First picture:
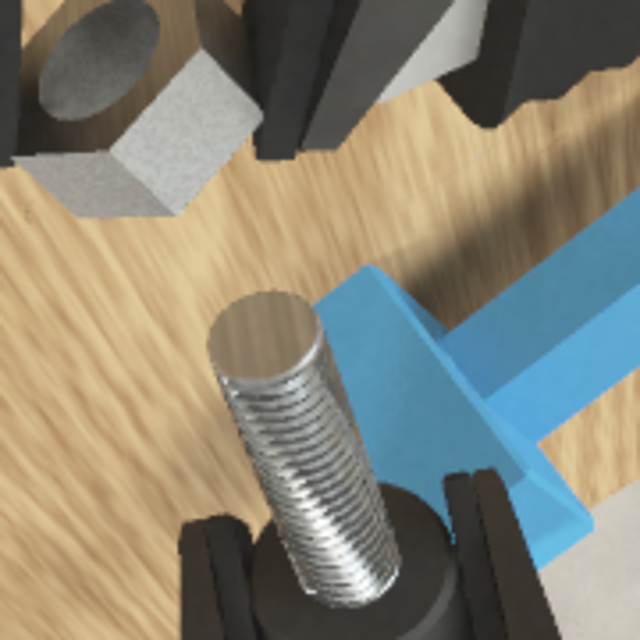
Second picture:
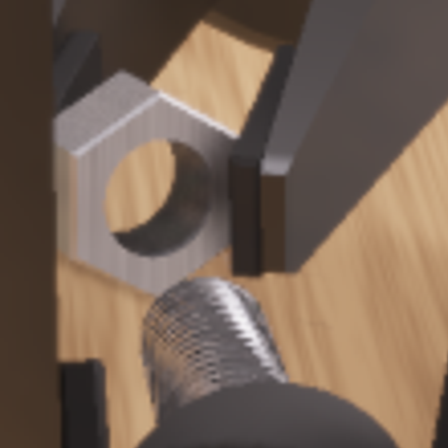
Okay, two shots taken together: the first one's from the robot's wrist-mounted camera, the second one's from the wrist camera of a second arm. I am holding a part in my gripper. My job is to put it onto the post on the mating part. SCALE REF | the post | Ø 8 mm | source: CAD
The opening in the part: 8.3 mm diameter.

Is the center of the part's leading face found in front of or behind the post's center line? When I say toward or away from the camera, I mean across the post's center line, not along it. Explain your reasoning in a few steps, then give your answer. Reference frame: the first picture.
The first picture: leading end at (166, 125), post at (262, 334)
The second picture: leading end at (159, 199), post at (203, 336)
Let g be the gap along the axis, d the offset away from the first picture's camera, and s the offset to the right in the first picture
s ≈ -1.0 mm
In the first picture it looks 13.0 mm out along the axis: 0.64 g + 0.77 d = 13.0
In the second picture it looks 9.9 mm out along the axis: 0.35 g - 0.84 d - 0.41 s = 9.9
Solving: g = 22.6 mm, d = -1.9 mm
Answer: In front
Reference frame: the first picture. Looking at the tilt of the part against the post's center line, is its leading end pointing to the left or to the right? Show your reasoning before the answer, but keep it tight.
Leading end at (166, 125)
10 mm back along its center line: (64, 24)
If it were straight, that would be at (119, 2)
The difference has a component of 59.8 px to the left
At about 18.32 px/mm, that's 59.8 / 18.32 = 3.3 mm
Its tail end leans asin(3.3 / 10) = 19° that way, so its leading end points to the right
Answer: Right
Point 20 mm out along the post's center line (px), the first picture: (186, 129)
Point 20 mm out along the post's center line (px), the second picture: (173, 238)
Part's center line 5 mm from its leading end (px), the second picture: (130, 180)
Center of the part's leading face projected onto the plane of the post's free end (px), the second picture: (192, 304)
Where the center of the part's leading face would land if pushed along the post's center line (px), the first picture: (256, 360)
